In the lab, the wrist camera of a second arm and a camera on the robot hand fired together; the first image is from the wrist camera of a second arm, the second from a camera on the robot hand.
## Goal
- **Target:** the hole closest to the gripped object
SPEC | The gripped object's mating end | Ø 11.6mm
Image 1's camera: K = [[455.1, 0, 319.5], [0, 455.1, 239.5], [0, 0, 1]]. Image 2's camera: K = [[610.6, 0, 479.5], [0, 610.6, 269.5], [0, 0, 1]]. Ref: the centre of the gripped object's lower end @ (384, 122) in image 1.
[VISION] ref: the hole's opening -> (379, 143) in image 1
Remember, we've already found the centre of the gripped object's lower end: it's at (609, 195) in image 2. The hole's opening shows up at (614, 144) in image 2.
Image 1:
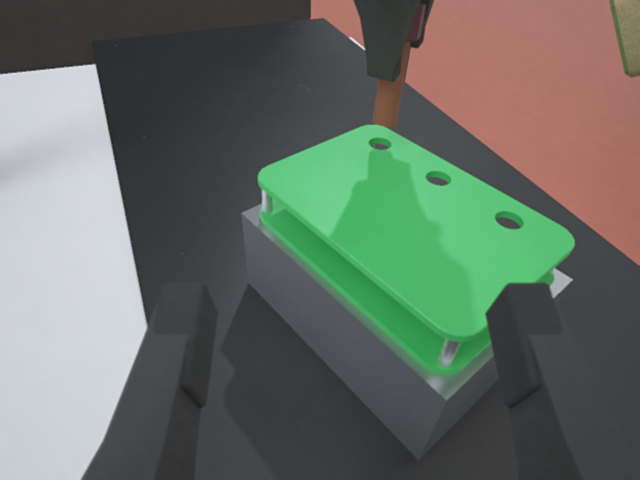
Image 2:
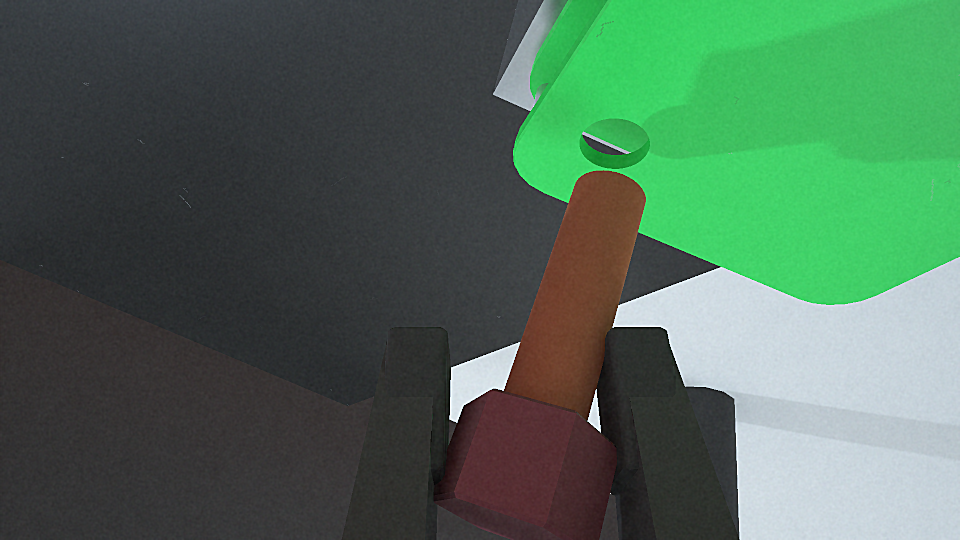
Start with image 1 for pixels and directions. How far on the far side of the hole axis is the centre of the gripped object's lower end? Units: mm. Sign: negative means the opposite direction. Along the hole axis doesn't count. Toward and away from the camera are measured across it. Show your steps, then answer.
Image 1: tip at (384, 122), hole at (379, 143)
Image 2: tip at (609, 195), hole at (614, 144)
Let g be the gap along the axis, d the offset away from image 1's camera, and s the offset to the right in image 1
s ≈ 0.6 mm
In image 1 it looks 10.2 mm out along the axis: 0.86 g + 0.51 d = 10.2
In image 2 it looks 0.1 mm across the axis (right is positive): -0.98 d - 0.21 s = 0.1
Solving: g = 12.0 mm, d = -0.2 mm
Final answer: -0.2

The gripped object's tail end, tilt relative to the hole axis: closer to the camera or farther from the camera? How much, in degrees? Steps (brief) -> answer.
Tip at (384, 122)
10 mm back along its center line: (387, 102)
If it were straight, that would be at (387, 103)
The difference has a component of 1.4 px farther from the camera
At about 0.96 px/mm, that's 1.4 / 0.96 = 1.5 mm
Its tail end leans asin(1.5 / 10) = 9° that way, so its tip points closer to the camera
Final answer: 9° farther

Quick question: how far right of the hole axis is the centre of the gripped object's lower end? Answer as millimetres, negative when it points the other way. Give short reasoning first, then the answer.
Tip at (384, 122), hole at (379, 143)
Gap along the axis ≈ 12.0 mm
Pushed straight in, it lands at (381, 144)
Its miss has a component of 1.2 px right
Scale that way ≈ 1.98 px/mm
Offset = 1.2 / 1.98 = 0.6 mm
Final answer: 0.6
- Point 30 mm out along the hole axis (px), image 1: (388, 87)
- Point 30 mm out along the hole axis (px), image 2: (598, 292)
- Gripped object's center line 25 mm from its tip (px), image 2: (568, 329)
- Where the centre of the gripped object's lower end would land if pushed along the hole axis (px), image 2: (614, 142)

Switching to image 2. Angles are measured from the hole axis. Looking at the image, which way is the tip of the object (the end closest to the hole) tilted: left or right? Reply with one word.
right

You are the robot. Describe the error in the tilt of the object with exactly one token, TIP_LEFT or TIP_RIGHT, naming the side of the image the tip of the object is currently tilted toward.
TIP_RIGHT

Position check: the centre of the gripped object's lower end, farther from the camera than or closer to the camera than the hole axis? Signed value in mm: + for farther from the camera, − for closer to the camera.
-0.7

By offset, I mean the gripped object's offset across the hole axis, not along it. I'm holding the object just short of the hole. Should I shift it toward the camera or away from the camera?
I should shift it away from the camera.
